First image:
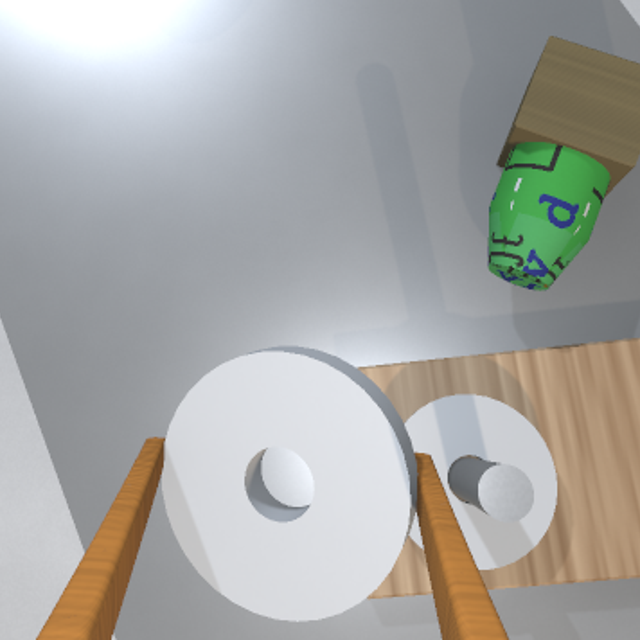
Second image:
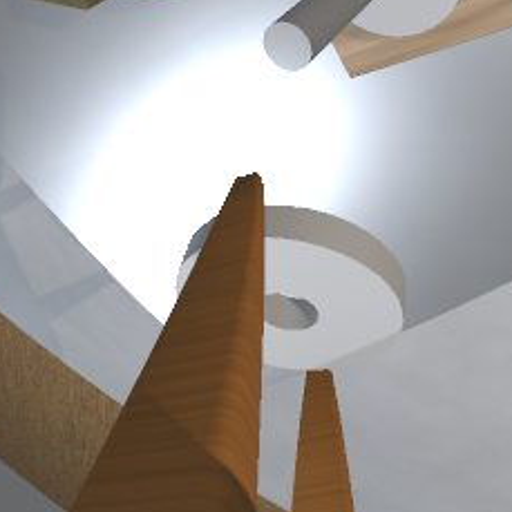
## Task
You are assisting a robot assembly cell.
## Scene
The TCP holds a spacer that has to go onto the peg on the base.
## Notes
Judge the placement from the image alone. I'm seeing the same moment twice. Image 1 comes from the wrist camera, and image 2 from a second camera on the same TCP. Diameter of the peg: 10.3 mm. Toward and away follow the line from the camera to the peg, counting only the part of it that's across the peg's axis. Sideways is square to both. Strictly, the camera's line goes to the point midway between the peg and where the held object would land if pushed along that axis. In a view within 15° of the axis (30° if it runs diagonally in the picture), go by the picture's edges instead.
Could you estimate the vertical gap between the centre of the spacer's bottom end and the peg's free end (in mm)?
21.5 mm
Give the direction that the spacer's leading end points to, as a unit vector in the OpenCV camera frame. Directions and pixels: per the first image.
[0.33, 0.05, 0.94]
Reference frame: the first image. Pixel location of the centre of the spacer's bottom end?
(293, 471)
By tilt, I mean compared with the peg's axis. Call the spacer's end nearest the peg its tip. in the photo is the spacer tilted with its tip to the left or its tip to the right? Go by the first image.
right
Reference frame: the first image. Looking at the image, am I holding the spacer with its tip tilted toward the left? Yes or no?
No
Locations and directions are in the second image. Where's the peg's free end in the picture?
(286, 47)
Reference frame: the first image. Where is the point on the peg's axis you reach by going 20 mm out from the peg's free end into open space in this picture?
(526, 501)
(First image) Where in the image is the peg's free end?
(505, 492)
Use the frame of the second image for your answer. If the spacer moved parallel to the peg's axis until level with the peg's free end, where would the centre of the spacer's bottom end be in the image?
(341, 212)
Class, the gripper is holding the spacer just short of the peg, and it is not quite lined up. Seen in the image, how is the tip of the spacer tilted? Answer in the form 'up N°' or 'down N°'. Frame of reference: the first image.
up 13°
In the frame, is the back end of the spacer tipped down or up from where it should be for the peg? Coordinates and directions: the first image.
down
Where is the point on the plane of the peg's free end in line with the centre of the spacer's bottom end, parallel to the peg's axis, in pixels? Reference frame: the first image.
(304, 467)
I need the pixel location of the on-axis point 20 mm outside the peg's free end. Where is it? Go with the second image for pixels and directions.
(230, 97)
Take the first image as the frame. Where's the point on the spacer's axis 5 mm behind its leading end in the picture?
(284, 479)
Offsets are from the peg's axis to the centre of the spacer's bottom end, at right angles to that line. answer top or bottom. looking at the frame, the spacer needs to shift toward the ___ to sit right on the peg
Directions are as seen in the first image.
bottom
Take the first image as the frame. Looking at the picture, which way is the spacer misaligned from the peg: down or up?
Up
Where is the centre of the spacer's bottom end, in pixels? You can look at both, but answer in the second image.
(294, 280)
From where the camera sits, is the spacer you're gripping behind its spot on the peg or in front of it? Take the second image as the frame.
Behind
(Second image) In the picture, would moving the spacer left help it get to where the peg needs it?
Yes
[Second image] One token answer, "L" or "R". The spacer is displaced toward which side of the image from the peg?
R
